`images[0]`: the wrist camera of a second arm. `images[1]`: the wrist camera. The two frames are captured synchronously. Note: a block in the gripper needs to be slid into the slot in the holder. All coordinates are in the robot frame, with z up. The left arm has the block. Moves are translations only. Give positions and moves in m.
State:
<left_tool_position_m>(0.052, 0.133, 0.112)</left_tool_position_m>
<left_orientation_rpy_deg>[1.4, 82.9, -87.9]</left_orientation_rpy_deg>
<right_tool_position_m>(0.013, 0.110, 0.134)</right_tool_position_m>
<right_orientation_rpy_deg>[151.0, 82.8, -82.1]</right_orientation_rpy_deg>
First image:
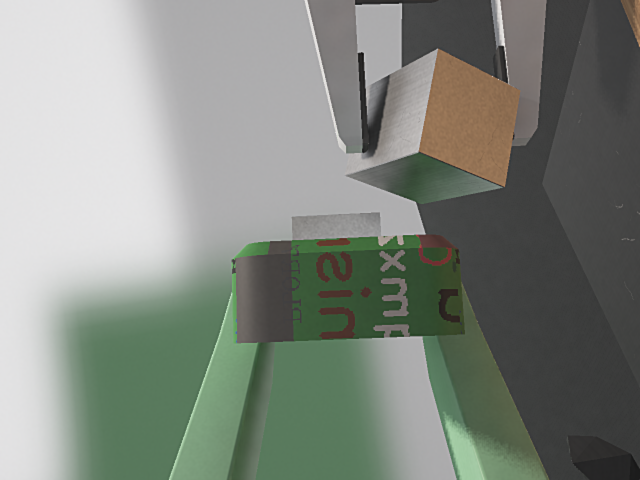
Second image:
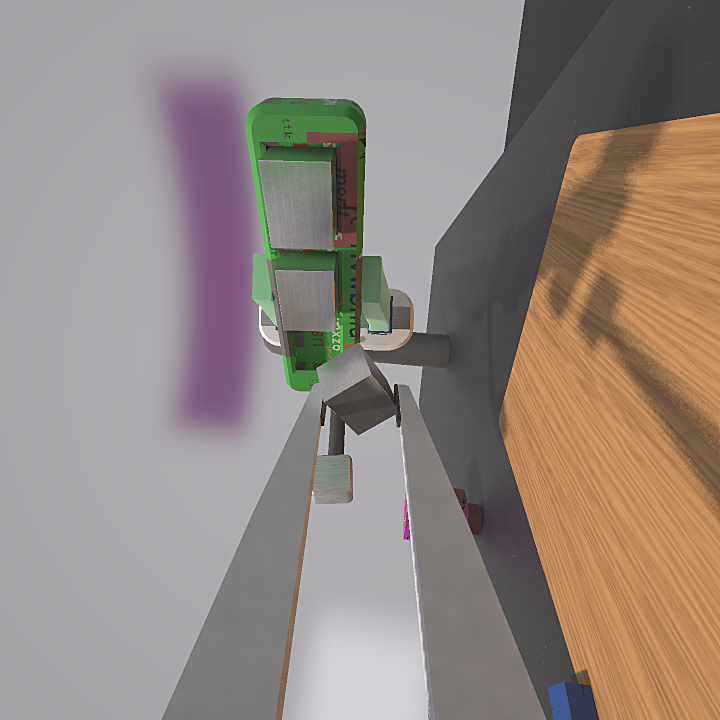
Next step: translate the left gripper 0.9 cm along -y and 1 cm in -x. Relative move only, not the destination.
(-0.010, -0.009, 0.000)
